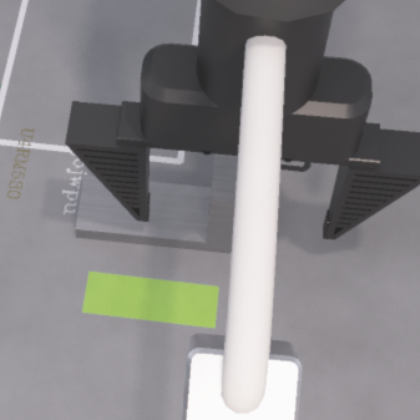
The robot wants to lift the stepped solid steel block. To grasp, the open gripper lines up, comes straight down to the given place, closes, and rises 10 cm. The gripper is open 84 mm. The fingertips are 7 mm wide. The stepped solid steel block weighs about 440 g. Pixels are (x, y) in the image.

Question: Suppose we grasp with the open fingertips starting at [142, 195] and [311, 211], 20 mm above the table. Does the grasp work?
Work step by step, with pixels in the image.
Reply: Way in: clear.
The fingers overlap it by 32 mm from their tips.
Width at the pads: 22 mm
Once gripped, the pads press on it head-on.
Weight: about 440 g
Center of mass: [202, 204], 14 mm horizontally from the middle of where it's gripped
The pads can hold that.
Answer: Yes
